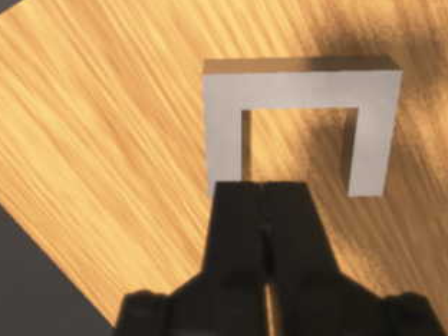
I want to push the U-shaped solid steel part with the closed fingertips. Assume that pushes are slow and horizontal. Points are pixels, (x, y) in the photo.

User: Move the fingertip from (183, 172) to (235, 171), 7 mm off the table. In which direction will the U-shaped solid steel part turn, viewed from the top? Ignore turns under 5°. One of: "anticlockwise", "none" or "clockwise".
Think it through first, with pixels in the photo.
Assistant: In the photo, it goes mostly right.
The center of mass is at (295, 115). Projected to the push's height, it's at (294, 111).
The push's line passes below the center of mass.
Pushing right, below the center of mass, turns it counterclockwise.
Answer: anticlockwise
